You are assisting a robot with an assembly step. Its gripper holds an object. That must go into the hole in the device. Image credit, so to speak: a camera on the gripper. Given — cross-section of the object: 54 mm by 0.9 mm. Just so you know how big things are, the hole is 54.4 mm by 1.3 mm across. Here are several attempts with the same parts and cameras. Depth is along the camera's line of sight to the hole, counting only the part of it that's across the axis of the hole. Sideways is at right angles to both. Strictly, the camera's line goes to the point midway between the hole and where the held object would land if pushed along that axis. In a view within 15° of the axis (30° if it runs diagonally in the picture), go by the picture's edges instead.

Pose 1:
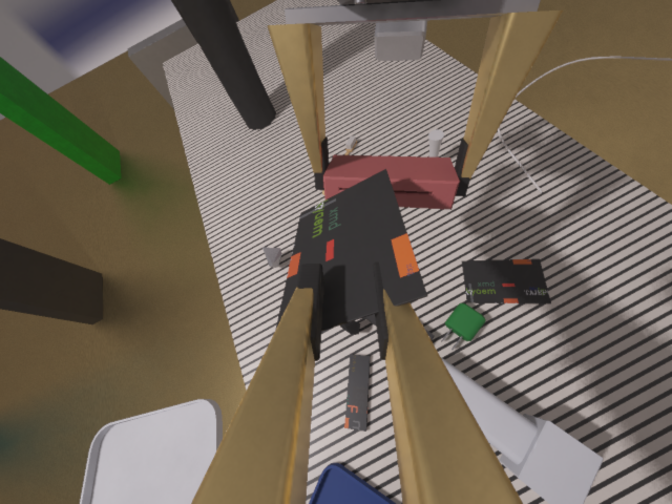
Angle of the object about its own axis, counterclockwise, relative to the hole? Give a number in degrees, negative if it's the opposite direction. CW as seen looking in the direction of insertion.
+28
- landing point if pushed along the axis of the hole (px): (344, 181)
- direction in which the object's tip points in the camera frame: [0.01, -0.65, 0.76]

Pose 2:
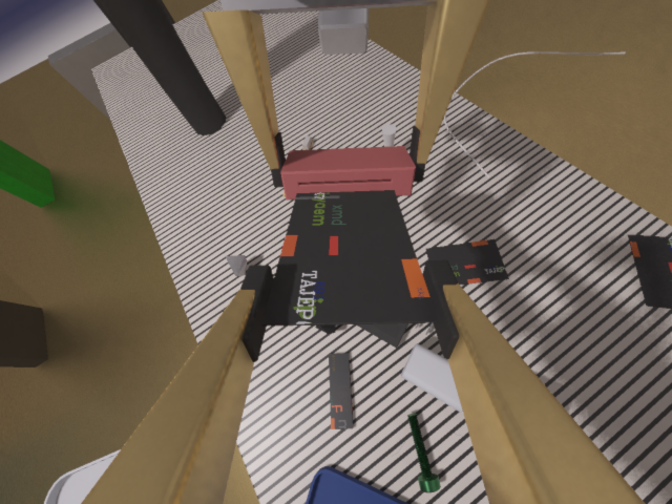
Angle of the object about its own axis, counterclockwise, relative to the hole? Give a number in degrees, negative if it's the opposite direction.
0
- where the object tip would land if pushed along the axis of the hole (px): (345, 182)
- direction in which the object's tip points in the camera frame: [0.01, -0.65, 0.76]

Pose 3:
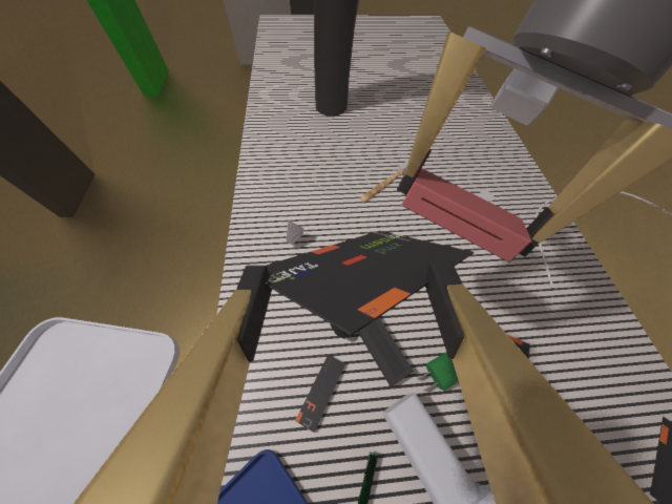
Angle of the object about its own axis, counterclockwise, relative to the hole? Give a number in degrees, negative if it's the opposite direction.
+28
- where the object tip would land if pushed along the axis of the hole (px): (428, 213)
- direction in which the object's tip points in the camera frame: [0.70, -0.24, 0.67]

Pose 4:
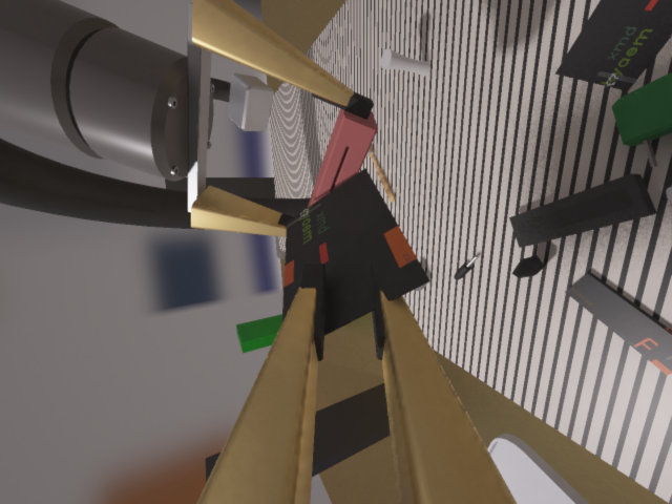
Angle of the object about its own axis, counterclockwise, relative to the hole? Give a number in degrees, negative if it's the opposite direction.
-36
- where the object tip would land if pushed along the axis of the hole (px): (325, 192)
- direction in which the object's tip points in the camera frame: [-0.13, -0.62, 0.78]

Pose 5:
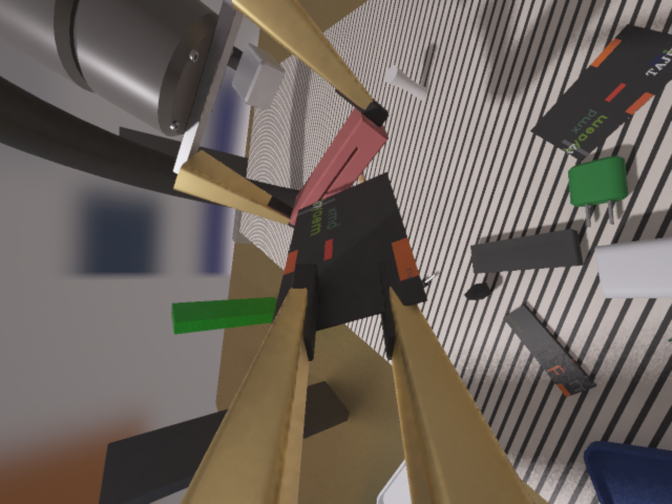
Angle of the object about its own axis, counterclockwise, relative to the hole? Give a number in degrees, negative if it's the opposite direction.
-30
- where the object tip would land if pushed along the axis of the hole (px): (340, 183)
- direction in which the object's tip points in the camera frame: [0.01, -0.65, 0.76]

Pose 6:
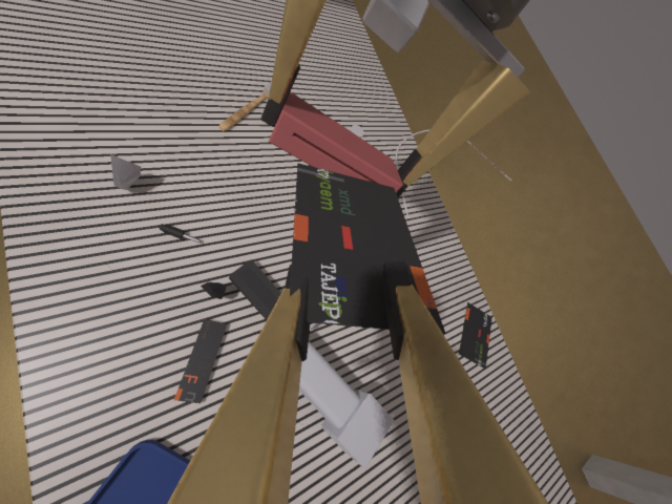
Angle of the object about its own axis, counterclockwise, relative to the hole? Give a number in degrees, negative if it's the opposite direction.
+14
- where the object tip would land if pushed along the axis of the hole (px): (347, 167)
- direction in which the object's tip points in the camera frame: [-0.07, -0.75, 0.66]

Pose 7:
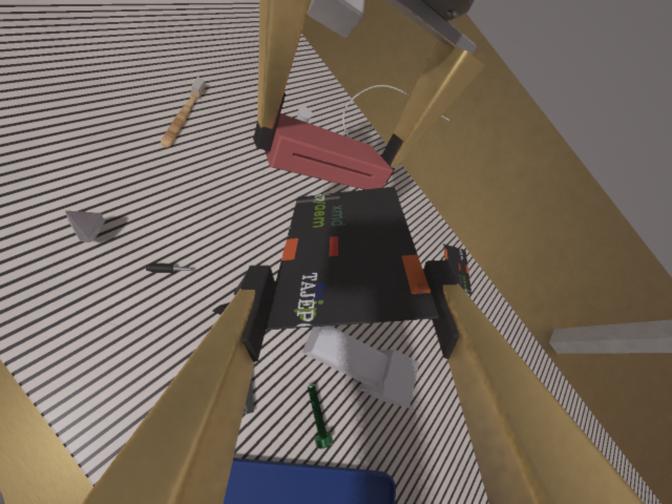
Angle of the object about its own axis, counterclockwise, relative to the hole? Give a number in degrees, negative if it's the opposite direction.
+32
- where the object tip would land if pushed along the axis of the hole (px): (333, 173)
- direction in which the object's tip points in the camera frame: [0.01, -0.65, 0.76]

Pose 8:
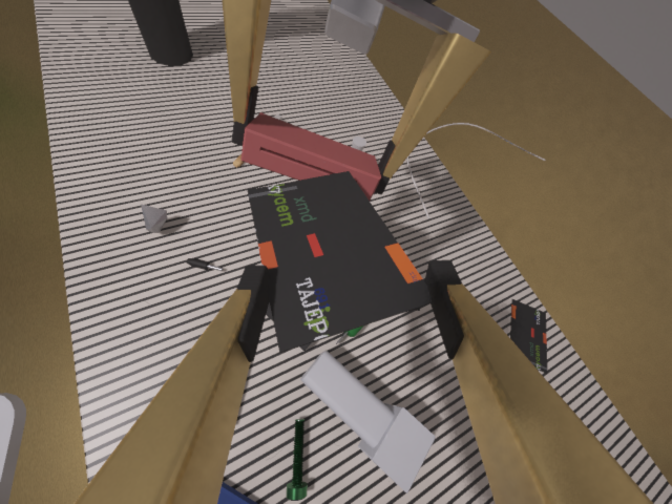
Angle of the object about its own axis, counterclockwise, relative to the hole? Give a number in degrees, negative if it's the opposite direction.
+22
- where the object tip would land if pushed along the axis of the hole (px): (302, 169)
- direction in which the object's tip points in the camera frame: [-0.33, -0.71, 0.62]
